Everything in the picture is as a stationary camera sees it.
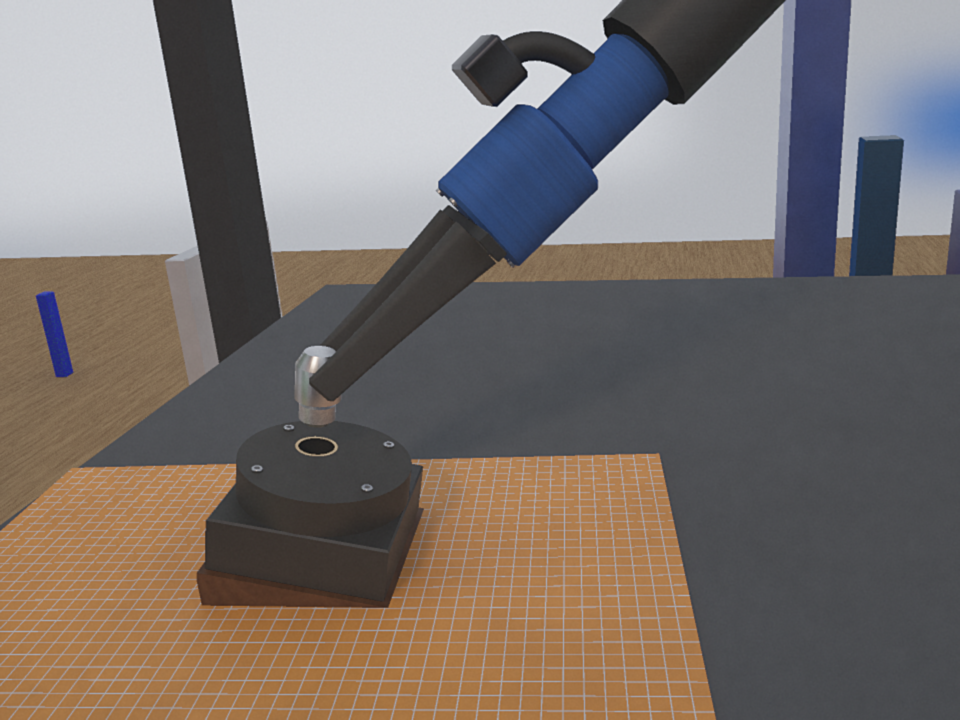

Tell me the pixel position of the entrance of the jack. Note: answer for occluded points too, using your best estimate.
(316, 446)

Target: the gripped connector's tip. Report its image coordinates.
(316, 422)

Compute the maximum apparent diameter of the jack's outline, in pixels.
37 px

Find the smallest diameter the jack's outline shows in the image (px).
17 px

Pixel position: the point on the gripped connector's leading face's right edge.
(329, 422)

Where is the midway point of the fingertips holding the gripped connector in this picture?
(316, 382)

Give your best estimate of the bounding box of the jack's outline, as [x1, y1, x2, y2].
[298, 437, 334, 454]

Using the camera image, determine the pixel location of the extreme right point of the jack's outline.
(334, 447)

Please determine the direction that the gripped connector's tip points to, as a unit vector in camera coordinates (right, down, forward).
[-0.11, 0.93, 0.36]

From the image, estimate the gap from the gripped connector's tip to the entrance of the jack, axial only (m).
0.018 m

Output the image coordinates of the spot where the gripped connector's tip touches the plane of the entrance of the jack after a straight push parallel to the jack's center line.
(314, 453)

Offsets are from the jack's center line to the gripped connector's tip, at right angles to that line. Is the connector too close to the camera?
Yes.

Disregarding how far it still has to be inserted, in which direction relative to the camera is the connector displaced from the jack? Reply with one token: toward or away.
toward

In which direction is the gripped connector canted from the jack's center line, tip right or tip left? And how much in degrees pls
Right, 1 deg
